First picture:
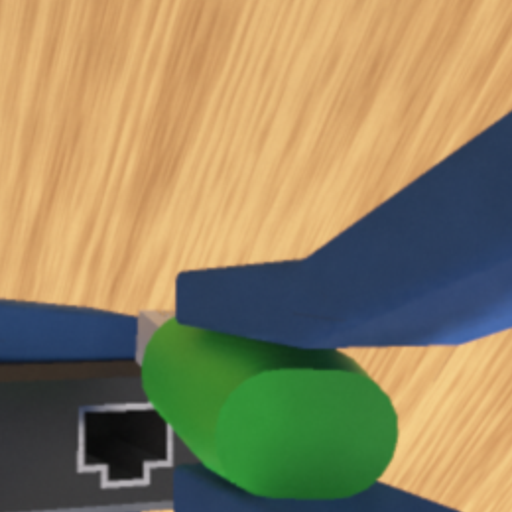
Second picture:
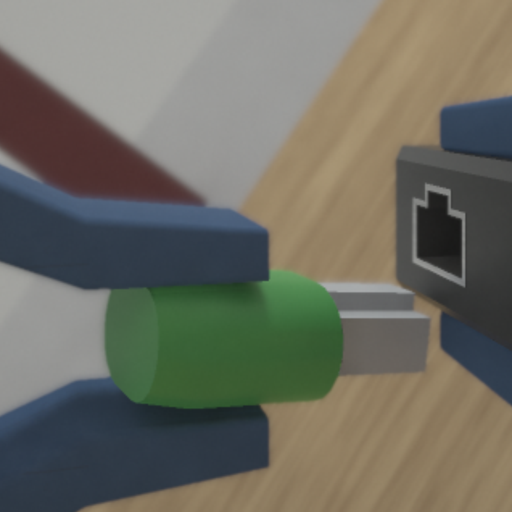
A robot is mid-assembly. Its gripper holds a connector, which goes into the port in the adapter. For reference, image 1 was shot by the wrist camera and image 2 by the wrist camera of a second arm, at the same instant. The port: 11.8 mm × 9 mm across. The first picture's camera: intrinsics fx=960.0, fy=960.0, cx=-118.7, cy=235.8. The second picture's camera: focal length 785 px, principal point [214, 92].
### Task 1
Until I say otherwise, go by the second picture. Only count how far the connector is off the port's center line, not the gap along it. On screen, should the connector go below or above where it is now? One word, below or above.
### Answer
above
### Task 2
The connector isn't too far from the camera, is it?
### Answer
Yes, it is.
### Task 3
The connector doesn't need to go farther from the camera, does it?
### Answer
No, it doesn't.
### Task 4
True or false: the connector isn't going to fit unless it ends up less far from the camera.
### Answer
True
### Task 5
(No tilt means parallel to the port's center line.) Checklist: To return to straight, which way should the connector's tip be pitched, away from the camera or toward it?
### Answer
The tip should be pitched 17° toward the camera.
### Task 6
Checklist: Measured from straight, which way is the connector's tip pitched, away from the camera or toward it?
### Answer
The tip is pitched 17° away from the camera.
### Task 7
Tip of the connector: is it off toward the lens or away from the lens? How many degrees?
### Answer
Away from the lens, 17°
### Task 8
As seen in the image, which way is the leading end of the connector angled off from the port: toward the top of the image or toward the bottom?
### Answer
bottom
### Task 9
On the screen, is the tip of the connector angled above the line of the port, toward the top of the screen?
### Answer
No
